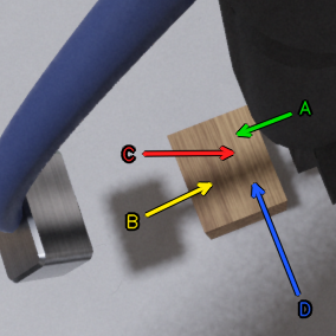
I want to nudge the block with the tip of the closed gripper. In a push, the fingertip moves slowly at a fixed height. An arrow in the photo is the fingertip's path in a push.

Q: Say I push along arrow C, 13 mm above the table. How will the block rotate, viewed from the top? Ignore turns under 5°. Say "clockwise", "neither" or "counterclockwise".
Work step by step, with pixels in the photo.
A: The push goes from (144, 153) to (231, 152).
In the photo, it goes mostly right.
The center of mass is at (229, 174).
The push's line passes above the center of mass.
Pushing right, above the center of mass, turns it clockwise.
Answer: clockwise
